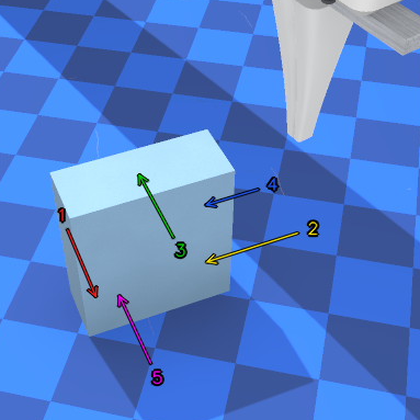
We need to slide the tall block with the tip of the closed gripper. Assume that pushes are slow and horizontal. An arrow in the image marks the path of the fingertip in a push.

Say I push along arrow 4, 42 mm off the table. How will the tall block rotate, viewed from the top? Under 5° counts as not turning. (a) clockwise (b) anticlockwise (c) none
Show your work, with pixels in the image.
The push goes from (258, 189) to (206, 204).
In the image, it goes mostly left.
The center of mass is at (146, 236). Projected to the push's height, it's at (145, 223).
The push's line passes through the center of mass.
Pushing left, through the center of mass, slides it with almost no turn.
Answer: c
